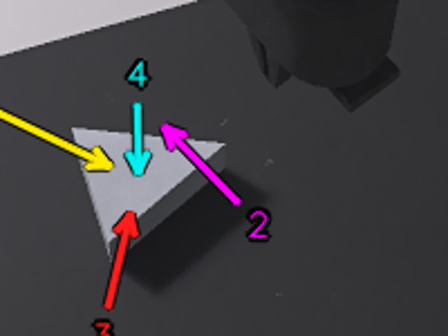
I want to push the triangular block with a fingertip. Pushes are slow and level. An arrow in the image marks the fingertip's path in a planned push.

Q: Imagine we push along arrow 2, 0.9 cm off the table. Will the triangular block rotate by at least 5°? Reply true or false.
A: true
